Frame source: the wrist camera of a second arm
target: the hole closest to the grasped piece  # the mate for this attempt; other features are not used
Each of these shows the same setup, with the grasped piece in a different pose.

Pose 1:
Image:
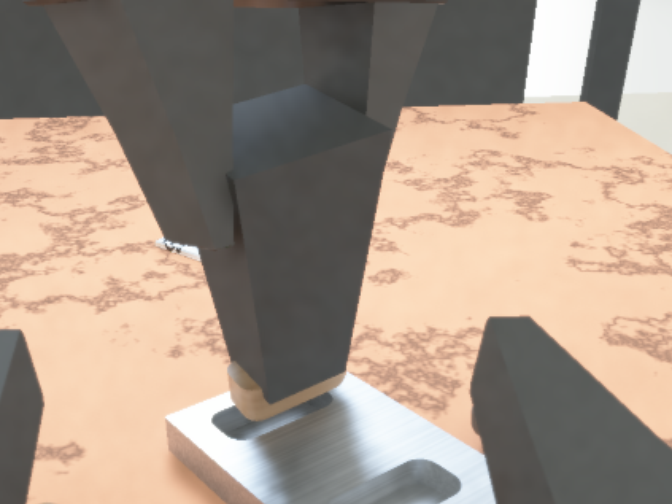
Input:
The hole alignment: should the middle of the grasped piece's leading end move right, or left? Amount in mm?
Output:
Left, 4.1 mm
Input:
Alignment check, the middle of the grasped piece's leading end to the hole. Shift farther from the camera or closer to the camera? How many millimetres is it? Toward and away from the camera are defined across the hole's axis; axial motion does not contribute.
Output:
Closer, 4.7 mm
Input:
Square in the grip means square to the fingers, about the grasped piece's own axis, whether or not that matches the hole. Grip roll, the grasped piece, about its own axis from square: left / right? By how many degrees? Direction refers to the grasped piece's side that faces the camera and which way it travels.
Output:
Left, 16 degrees
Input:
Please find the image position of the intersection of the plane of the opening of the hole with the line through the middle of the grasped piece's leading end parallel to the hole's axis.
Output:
(289, 398)

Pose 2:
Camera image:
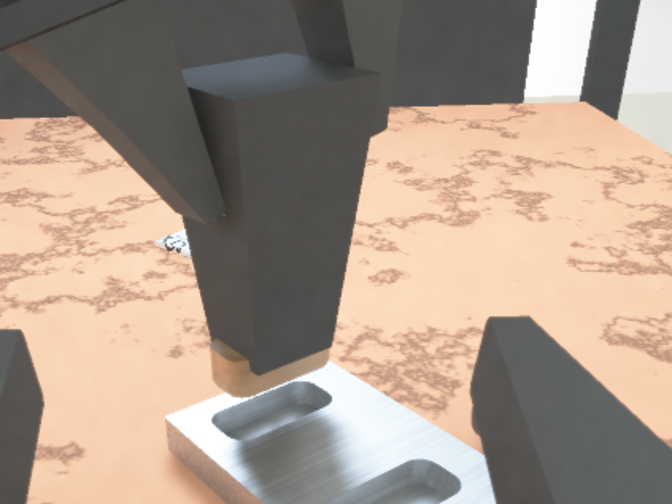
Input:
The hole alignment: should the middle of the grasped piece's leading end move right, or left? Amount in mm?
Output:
Left, 0.1 mm
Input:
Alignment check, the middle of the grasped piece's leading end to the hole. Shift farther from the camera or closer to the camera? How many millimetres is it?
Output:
Farther, 0.3 mm
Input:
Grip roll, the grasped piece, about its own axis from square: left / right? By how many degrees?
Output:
Right, 3 degrees
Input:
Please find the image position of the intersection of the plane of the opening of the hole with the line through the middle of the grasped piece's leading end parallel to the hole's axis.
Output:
(273, 409)

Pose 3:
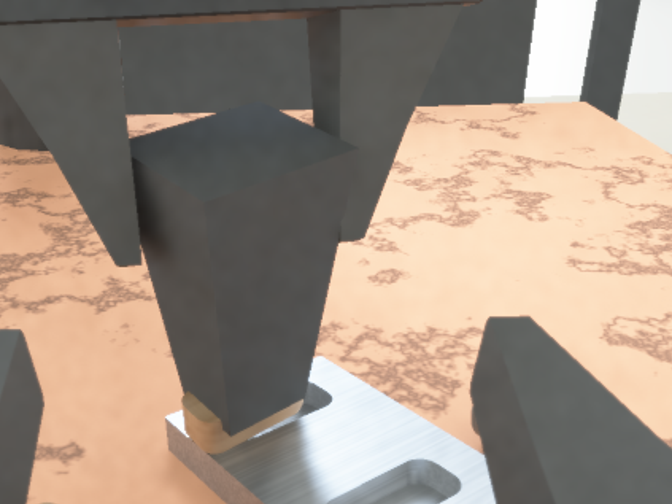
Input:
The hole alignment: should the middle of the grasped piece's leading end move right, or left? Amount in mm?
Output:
Right, 6.9 mm
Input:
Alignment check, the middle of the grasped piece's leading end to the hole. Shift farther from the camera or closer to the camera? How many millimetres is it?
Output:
Farther, 6.7 mm
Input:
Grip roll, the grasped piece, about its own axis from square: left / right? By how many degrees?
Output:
Right, 23 degrees
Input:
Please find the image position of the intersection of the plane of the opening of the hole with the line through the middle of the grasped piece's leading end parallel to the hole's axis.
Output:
(245, 424)

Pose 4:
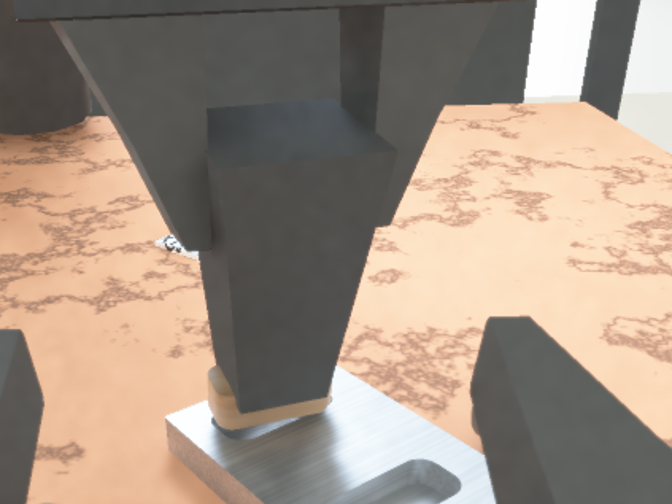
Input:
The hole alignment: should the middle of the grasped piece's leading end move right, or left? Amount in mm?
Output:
Right, 0.8 mm
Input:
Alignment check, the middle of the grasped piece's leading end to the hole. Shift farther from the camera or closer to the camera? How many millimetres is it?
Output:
Farther, 2.3 mm
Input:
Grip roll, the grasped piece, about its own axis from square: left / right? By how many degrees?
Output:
0 degrees
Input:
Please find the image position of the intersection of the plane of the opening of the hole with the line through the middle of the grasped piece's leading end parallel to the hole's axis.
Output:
(269, 413)

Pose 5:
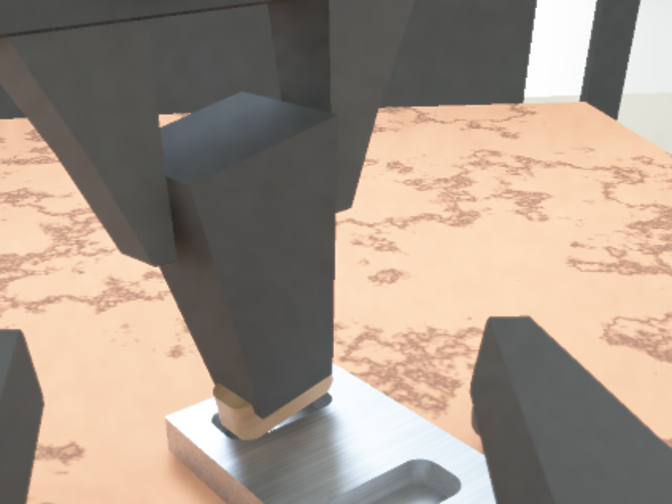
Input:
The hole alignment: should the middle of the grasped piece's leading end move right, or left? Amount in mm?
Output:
Left, 1.5 mm
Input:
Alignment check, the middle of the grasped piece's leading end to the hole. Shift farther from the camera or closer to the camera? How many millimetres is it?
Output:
Farther, 2.0 mm
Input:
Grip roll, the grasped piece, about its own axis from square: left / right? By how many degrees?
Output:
Right, 2 degrees
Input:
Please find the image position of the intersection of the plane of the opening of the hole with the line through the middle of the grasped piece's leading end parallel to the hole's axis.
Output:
(278, 413)

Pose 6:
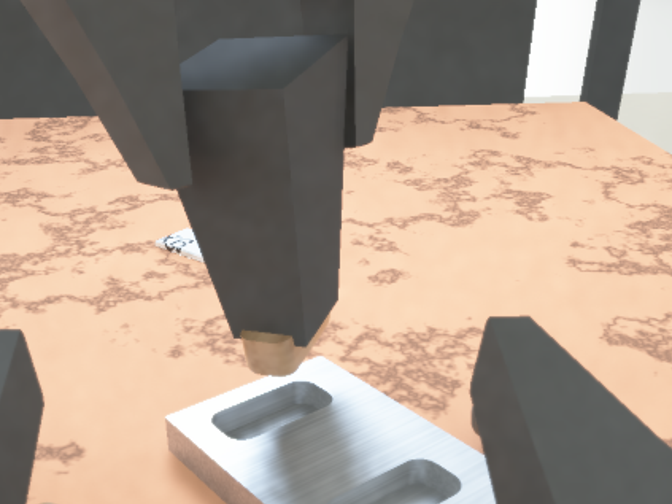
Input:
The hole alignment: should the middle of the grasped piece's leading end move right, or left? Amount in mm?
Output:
Left, 4.7 mm
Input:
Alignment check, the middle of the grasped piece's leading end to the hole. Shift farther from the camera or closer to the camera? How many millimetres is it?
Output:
Closer, 9.7 mm
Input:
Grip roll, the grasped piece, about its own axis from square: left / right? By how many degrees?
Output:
Right, 29 degrees
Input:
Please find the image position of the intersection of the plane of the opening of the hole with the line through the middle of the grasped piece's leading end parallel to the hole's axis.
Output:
(290, 388)
